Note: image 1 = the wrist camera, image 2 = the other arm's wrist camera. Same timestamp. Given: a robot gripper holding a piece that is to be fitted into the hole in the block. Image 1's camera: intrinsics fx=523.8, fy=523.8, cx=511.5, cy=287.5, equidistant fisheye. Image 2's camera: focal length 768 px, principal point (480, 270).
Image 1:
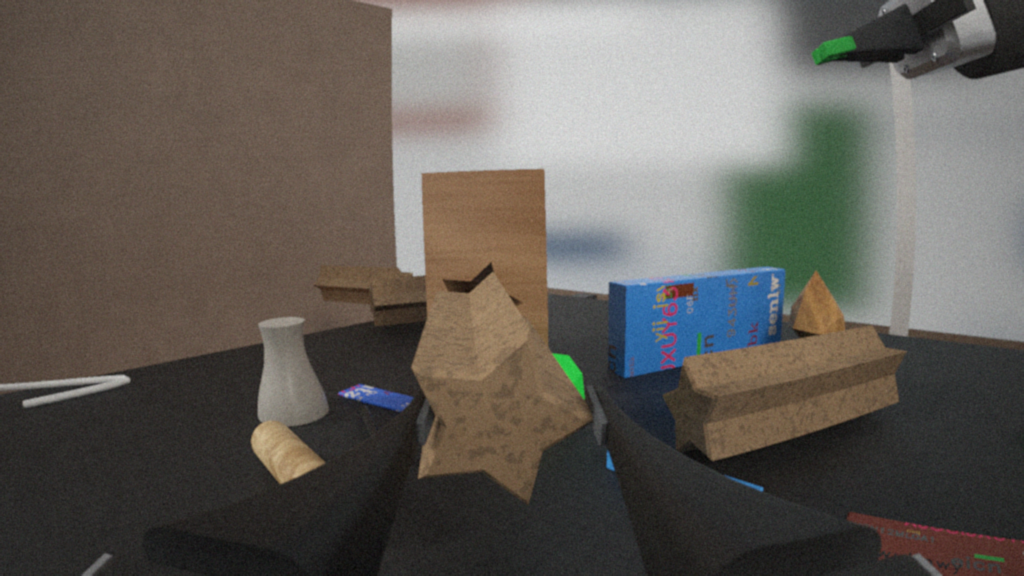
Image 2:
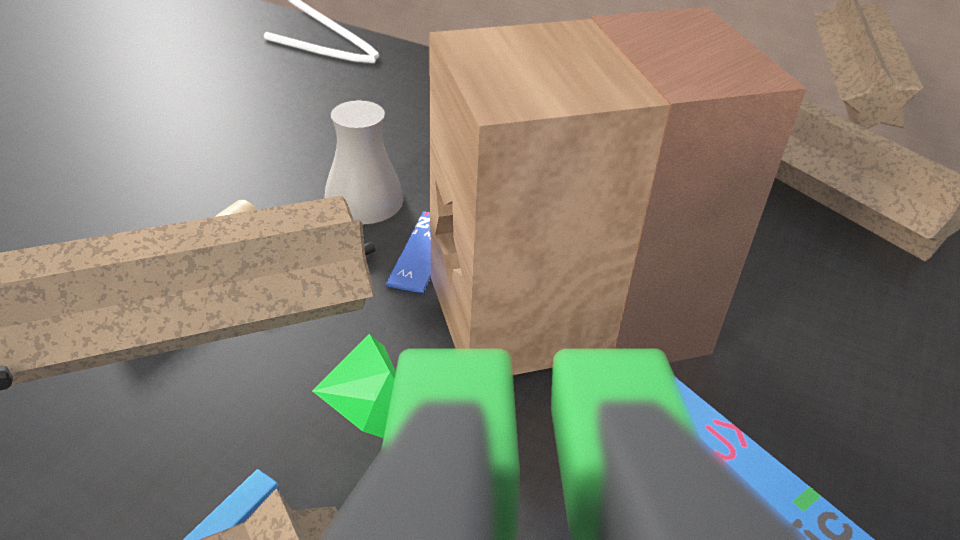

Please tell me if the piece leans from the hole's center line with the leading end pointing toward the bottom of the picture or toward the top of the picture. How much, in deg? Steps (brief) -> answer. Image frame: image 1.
Leading end at (477, 319)
50 mm back along its center line: (482, 345)
If it were straight, that would be at (468, 349)
The difference has a component of 3.9 px toward the top of the picture
At about 2.76 px/mm, that's 3.9 / 2.76 = 1.4 mm
Its tail end leans asin(1.4 / 50) = 2° that way, so its leading end points toward the bottom of the picture
=> Down, 2 degrees
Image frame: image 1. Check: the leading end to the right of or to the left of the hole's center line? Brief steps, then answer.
Leading end at (477, 319), hole at (479, 303)
Gap along the axis ≈ 32.2 mm
Pushed straight in, it lands at (481, 305)
Its miss has a component of 2.9 px to the right
Scale that way ≈ 1.99 px/mm
Offset = 2.9 / 1.99 = 1.5 mm
=> Right
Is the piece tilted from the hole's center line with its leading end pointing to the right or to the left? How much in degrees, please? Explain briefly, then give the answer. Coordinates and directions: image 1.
Leading end at (477, 319)
50 mm back along its center line: (482, 345)
If it were straight, that would be at (468, 349)
The difference has a component of 14.0 px to the right
At about 2.86 px/mm, that's 14.0 / 2.86 = 4.9 mm
Its tail end leans asin(4.9 / 50) = 6° that way, so its leading end points to the left
=> Left, 6 degrees
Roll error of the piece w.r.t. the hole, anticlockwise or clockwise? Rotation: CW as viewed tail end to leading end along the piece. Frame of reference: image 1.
Clockwise
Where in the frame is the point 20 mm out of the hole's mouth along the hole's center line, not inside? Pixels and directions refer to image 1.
(476, 311)
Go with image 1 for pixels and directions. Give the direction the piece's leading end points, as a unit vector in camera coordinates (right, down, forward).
[-0.10, -0.13, 0.99]
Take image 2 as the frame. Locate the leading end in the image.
(359, 253)
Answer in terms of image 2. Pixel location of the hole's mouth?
(446, 236)
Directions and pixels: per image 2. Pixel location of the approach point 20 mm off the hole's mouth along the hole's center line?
(392, 244)
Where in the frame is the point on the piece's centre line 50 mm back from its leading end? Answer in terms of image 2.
(212, 282)
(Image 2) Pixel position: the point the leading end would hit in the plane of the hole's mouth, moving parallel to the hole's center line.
(447, 240)
